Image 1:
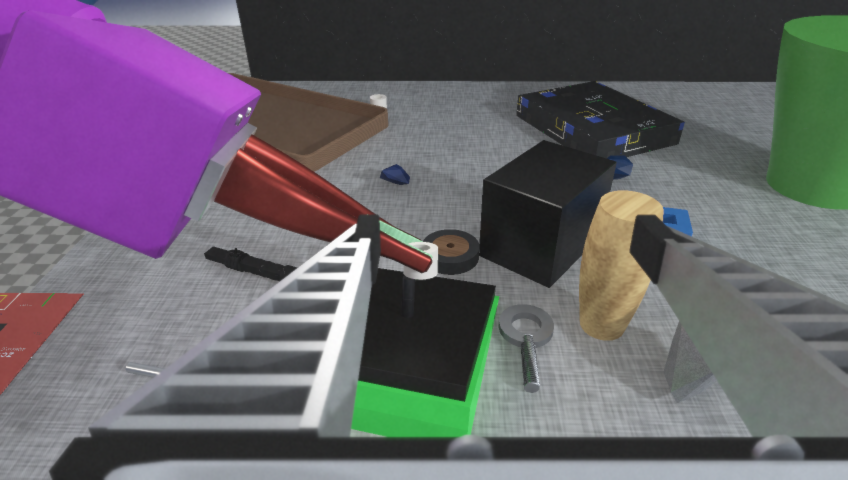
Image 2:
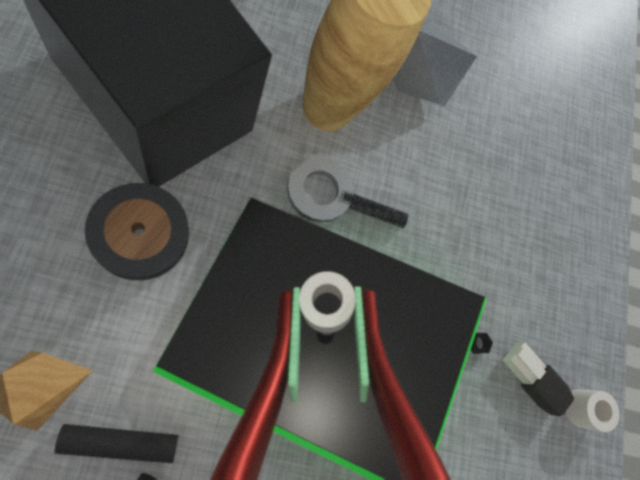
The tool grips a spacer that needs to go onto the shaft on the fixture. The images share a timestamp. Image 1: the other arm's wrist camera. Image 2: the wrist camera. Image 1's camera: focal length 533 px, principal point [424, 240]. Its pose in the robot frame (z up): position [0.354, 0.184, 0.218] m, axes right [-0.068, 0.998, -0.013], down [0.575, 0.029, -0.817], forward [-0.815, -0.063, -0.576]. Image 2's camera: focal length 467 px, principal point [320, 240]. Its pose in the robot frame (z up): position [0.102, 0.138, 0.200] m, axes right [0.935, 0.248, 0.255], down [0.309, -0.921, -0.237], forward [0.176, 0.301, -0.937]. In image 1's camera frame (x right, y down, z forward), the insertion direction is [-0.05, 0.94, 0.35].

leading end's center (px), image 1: [420, 273]
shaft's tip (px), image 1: [409, 277]
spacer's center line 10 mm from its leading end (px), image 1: [420, 254]
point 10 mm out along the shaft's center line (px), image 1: [409, 259]
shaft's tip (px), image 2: [327, 325]
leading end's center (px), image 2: [327, 306]
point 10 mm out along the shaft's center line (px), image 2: [328, 319]
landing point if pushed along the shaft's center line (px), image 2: [327, 308]
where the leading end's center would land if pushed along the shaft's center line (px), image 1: [420, 277]
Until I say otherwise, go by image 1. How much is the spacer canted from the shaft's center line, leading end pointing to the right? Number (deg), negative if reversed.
+3
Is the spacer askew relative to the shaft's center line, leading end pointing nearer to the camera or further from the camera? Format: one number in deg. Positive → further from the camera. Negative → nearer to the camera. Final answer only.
-2
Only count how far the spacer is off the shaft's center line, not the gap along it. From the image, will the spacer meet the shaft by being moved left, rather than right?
Yes
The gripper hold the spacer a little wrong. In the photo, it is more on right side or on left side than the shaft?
Right side
